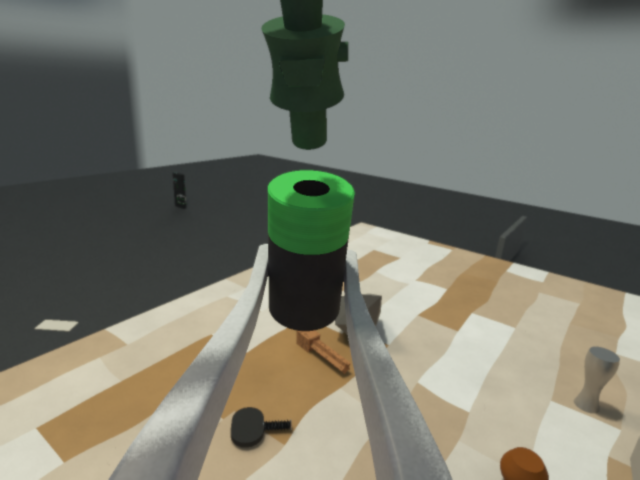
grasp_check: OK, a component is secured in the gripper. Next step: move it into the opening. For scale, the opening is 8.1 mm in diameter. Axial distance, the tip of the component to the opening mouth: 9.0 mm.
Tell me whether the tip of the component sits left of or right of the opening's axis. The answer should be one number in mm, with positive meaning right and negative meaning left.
-1.0

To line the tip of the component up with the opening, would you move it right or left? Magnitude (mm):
right, 1.0 mm

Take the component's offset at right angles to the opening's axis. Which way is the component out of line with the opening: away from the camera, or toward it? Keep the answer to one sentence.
It is out of line away from the camera.

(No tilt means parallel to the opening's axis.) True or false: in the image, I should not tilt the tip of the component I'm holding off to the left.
False

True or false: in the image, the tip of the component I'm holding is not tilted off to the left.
True

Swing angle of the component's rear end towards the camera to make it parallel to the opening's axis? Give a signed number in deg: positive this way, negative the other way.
-10

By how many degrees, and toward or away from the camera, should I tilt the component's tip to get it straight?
10 degrees, toward the camera.

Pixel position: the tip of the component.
(309, 141)

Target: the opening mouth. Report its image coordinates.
(311, 187)

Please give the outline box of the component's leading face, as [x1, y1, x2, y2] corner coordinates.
[292, 132, 327, 150]

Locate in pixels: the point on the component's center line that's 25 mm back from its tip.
(302, 11)

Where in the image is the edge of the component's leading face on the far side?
(309, 132)

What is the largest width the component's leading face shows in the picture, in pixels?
35 px

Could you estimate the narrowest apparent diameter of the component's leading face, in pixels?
18 px

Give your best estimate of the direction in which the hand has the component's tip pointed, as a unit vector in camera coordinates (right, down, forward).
[0.03, 0.73, 0.69]

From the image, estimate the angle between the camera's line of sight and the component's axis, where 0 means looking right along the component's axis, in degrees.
60°

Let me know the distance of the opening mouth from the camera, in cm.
9.0 cm

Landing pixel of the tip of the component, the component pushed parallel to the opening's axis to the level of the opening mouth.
(307, 179)

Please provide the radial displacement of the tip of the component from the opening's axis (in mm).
4.3 mm
